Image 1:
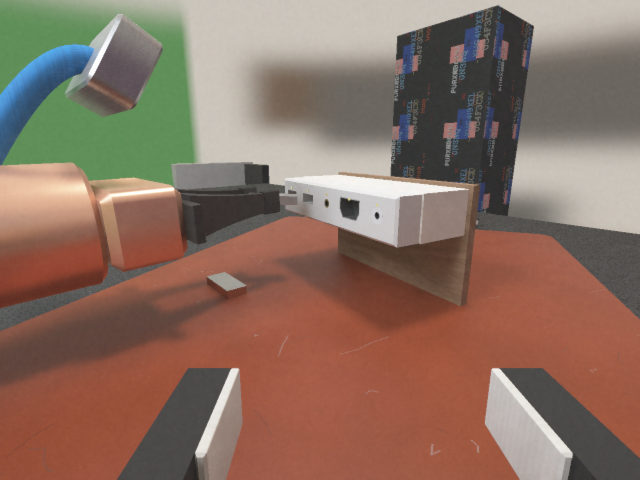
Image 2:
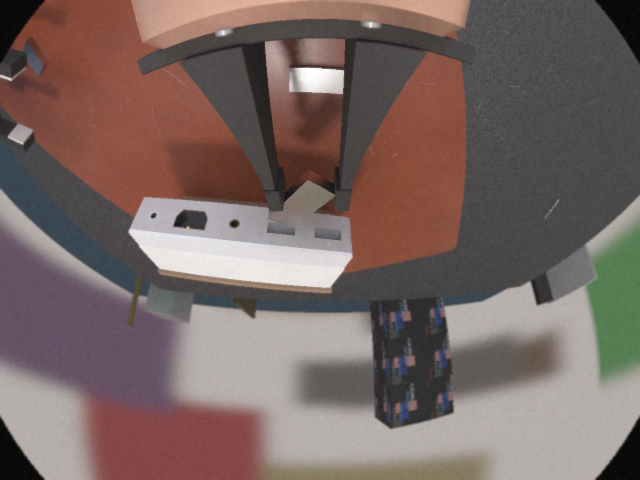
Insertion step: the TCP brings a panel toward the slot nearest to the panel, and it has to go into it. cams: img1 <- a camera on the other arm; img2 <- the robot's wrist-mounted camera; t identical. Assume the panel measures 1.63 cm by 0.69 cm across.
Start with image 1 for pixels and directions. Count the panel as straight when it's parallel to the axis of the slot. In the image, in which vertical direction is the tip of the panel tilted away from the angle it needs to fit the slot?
Down
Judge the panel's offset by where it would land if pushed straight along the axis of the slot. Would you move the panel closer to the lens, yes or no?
No
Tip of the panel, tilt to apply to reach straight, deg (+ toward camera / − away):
-25°
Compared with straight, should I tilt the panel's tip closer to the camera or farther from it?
Farther from the camera.
